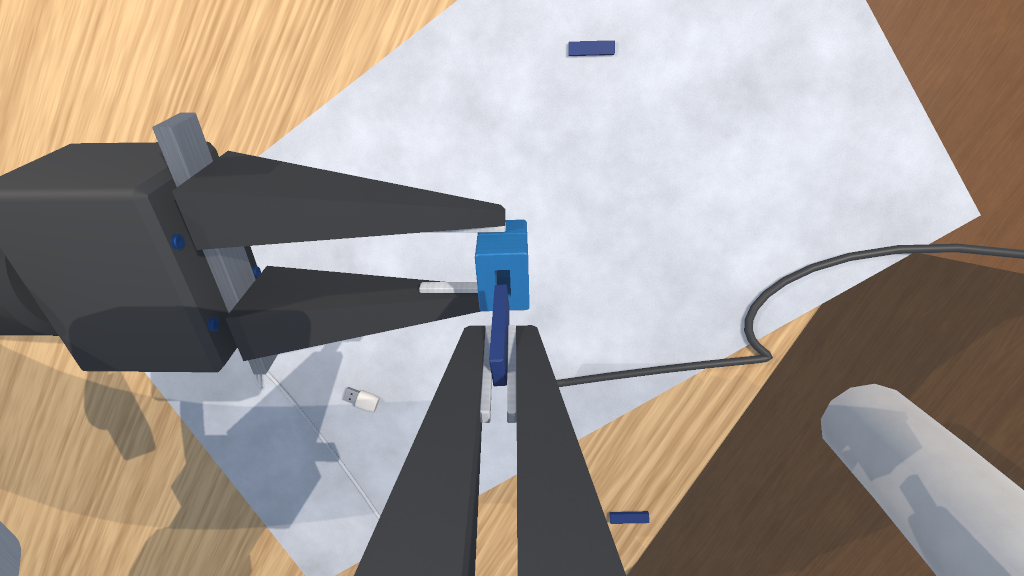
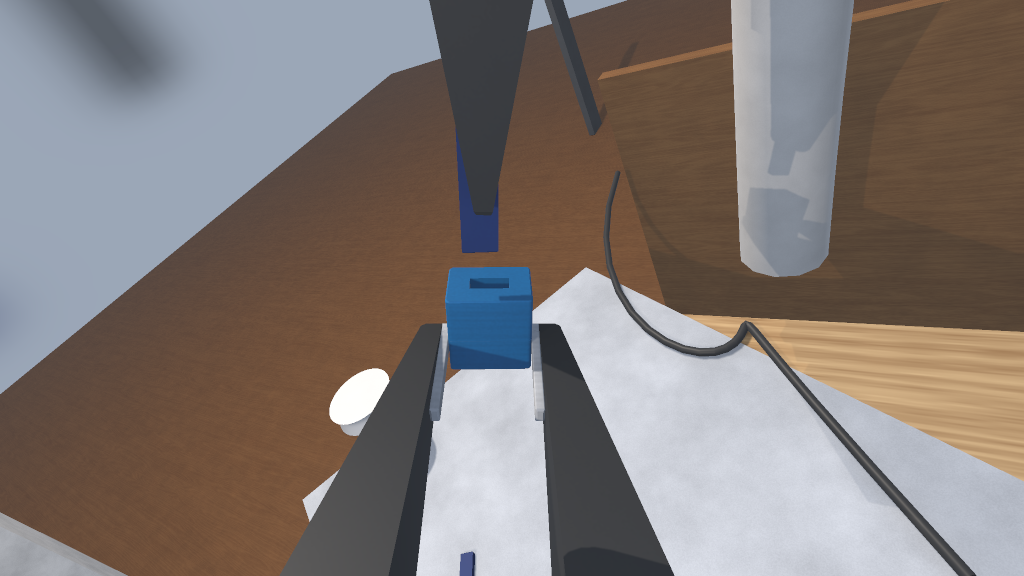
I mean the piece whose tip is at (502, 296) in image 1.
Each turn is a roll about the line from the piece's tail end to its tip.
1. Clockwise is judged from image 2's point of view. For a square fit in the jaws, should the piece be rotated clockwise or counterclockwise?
clockwise

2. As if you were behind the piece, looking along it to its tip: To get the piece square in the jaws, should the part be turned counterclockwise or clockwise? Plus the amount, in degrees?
clockwise, 5.0°
